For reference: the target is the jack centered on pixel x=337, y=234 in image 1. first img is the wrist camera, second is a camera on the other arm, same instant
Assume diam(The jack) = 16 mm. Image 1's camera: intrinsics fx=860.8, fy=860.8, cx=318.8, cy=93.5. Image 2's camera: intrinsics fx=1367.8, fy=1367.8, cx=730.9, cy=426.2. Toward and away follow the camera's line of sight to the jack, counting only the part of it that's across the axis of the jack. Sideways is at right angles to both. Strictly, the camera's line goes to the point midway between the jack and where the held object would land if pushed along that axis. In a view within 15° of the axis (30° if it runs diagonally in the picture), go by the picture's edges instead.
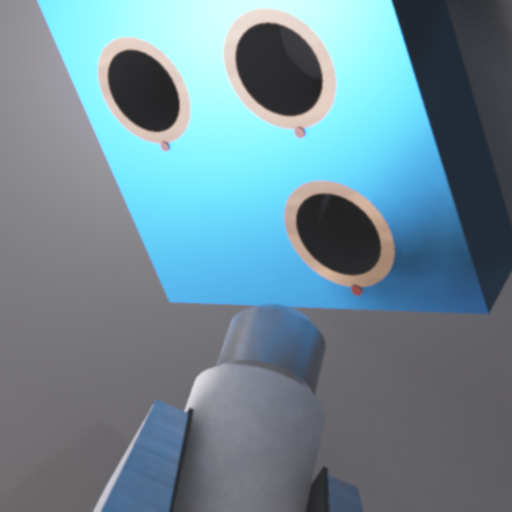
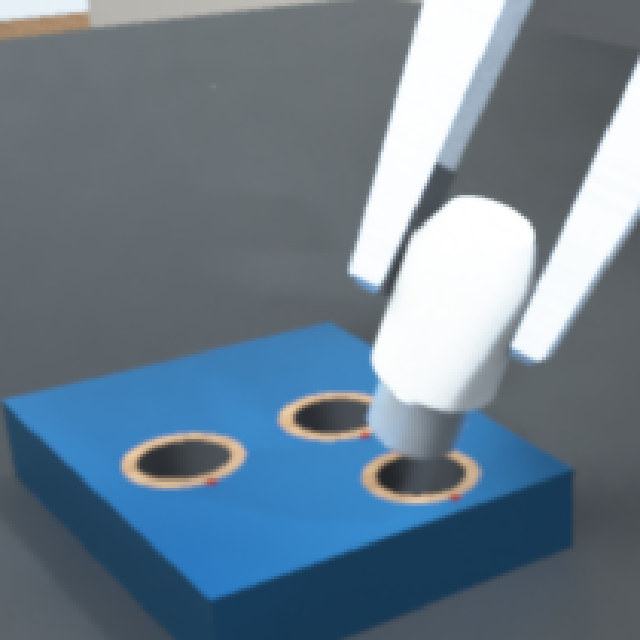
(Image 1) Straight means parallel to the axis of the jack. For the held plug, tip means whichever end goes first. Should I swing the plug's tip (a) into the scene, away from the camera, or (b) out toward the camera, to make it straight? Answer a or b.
a
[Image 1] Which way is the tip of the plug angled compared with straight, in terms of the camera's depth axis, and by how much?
Toward the camera, 3°
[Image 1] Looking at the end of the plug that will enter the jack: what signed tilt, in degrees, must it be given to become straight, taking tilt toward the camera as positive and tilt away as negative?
-3°
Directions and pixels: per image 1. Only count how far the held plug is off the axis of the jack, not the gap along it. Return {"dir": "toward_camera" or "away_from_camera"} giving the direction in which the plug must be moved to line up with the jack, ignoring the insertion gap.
{"dir": "toward_camera"}
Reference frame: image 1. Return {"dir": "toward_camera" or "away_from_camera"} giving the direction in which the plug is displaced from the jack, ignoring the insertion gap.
{"dir": "away_from_camera"}
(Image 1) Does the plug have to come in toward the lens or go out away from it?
in
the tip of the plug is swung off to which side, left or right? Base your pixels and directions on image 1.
left
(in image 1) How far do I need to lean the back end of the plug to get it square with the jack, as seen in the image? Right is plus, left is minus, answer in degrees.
-21°
